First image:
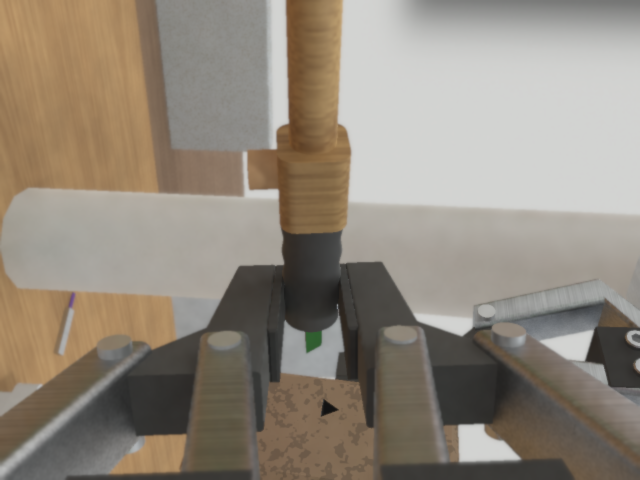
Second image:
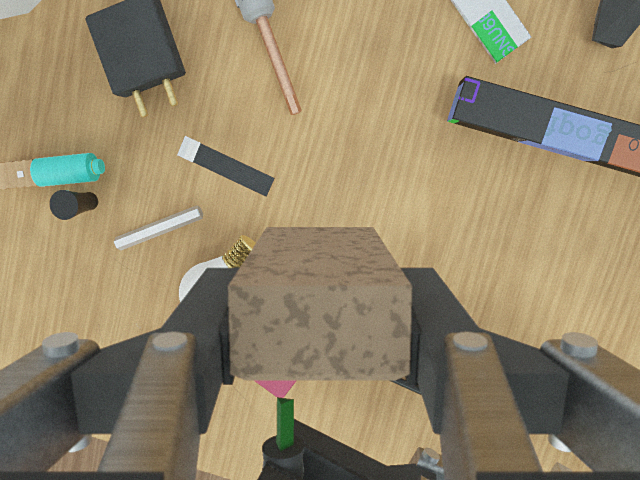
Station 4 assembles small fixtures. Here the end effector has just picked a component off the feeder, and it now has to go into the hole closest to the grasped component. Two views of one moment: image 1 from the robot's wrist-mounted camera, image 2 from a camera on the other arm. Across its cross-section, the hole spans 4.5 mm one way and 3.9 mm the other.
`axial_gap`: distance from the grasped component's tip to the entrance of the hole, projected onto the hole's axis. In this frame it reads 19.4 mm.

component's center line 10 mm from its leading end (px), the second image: [283, 441]

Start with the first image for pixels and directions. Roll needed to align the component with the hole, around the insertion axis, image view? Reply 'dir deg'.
cw 13
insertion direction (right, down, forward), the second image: [0.00, -0.99, -0.17]
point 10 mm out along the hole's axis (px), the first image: [327, 385]
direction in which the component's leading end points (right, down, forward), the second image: [0.02, -0.99, -0.15]
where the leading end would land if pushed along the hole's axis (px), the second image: [283, 316]
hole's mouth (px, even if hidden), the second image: [298, 323]

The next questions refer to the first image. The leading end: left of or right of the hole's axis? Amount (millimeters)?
4 mm left

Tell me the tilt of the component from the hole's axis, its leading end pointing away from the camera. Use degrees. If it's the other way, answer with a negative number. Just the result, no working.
-1
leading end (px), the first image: [310, 346]

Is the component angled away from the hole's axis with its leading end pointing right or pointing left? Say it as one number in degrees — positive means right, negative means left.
-1

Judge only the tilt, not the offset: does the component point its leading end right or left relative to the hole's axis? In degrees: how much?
1° left
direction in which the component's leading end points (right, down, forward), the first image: [-0.02, 0.74, 0.68]
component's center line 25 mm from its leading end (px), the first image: [311, 266]

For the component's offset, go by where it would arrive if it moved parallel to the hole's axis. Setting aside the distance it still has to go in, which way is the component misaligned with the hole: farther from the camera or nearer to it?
Farther
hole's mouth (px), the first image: [327, 408]
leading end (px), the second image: [283, 400]
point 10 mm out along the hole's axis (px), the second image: [298, 367]
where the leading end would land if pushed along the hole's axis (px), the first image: [312, 393]
